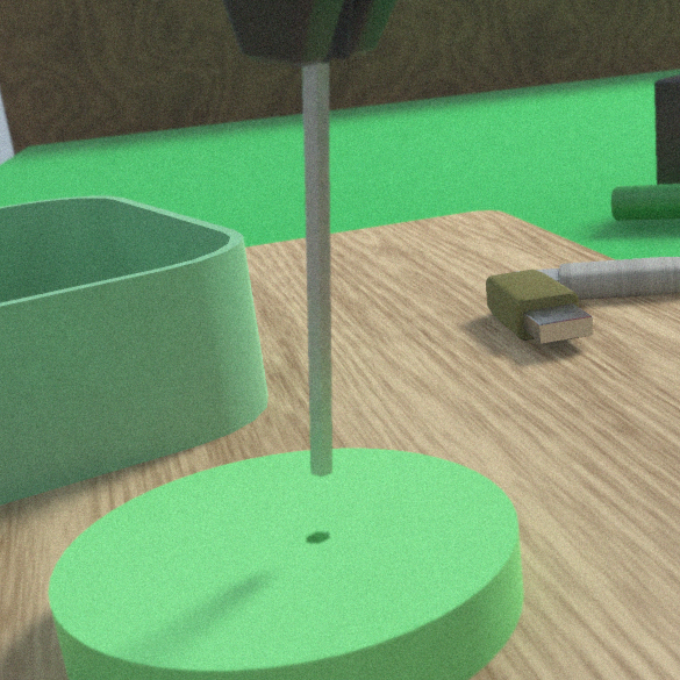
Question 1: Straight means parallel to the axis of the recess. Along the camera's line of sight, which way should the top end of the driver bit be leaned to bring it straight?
Away from the camera
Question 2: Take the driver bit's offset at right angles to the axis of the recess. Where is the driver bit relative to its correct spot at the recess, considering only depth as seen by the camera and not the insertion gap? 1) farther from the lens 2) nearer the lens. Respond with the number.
2
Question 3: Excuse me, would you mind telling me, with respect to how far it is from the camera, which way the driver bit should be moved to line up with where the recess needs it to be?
Farther from the camera
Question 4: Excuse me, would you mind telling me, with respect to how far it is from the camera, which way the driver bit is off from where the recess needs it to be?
Too near the camera
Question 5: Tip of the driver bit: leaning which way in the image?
Left
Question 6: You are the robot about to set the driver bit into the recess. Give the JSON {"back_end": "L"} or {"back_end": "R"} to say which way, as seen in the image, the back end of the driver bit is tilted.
{"back_end": "R"}
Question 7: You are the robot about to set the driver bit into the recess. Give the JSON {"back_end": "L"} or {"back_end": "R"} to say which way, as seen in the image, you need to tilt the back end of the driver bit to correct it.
{"back_end": "L"}
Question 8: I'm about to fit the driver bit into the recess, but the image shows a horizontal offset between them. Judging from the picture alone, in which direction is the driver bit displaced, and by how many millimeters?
Right, 1.8 mm.
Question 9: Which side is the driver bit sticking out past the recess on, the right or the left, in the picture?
right
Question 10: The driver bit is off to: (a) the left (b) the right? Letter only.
b
